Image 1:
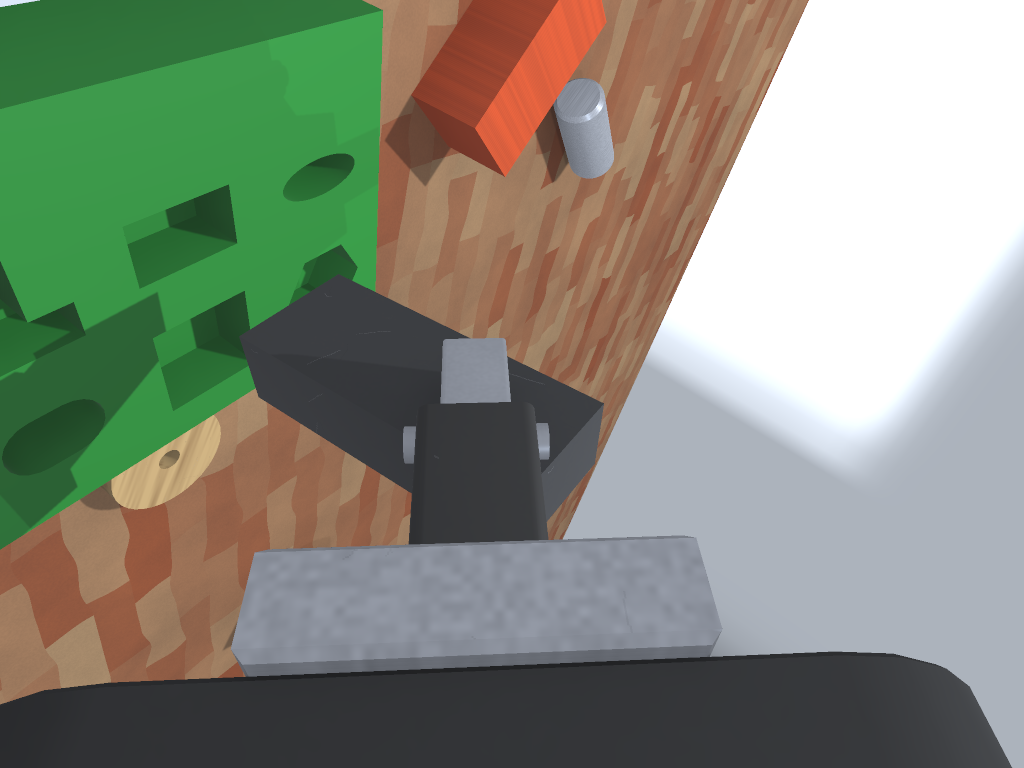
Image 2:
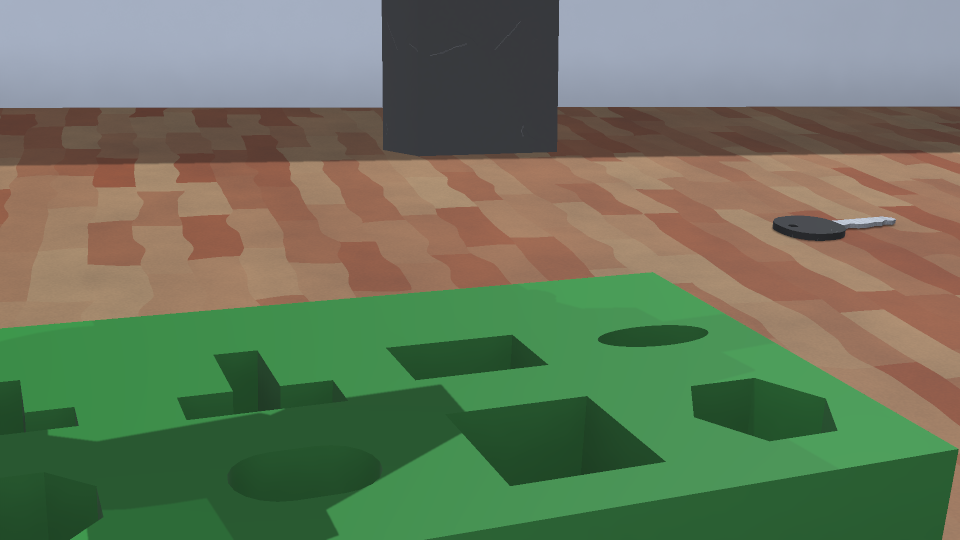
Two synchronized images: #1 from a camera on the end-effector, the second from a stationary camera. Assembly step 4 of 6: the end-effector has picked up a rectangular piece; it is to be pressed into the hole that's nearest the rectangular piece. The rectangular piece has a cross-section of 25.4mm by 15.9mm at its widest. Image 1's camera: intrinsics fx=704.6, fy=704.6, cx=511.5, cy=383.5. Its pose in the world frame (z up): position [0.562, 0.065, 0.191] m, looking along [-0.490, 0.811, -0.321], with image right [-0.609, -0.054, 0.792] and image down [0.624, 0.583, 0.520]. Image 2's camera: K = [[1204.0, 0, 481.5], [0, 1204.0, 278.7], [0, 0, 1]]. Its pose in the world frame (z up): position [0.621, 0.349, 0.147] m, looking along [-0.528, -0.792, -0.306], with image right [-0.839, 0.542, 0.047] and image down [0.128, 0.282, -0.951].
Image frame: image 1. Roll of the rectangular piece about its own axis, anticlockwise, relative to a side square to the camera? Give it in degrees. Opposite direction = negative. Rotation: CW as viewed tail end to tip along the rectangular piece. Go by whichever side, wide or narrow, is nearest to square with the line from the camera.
-36
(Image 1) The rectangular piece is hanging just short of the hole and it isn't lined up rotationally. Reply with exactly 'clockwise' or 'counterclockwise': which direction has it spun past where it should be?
counterclockwise
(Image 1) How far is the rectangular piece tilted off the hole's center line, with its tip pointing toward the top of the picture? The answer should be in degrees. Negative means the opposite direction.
-5
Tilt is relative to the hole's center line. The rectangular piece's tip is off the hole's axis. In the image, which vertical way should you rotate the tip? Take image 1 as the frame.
Up
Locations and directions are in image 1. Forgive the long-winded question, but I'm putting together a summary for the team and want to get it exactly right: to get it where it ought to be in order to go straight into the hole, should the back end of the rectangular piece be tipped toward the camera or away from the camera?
Away
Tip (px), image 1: (299, 334)
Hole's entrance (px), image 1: (184, 235)
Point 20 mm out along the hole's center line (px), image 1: (245, 278)
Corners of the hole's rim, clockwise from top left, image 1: (122, 226), (228, 184), (237, 243), (139, 288)
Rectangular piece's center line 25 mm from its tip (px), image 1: (389, 384)
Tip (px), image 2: (469, 150)
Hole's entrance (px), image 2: (466, 356)
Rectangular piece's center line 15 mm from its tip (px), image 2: (469, 61)
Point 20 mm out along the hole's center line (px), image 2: (471, 251)
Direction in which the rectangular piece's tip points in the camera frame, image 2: [0.00, 0.98, 0.17]
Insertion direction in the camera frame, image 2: [-0.05, 0.95, 0.31]
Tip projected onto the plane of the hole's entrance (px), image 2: (459, 361)
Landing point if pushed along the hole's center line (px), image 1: (178, 248)
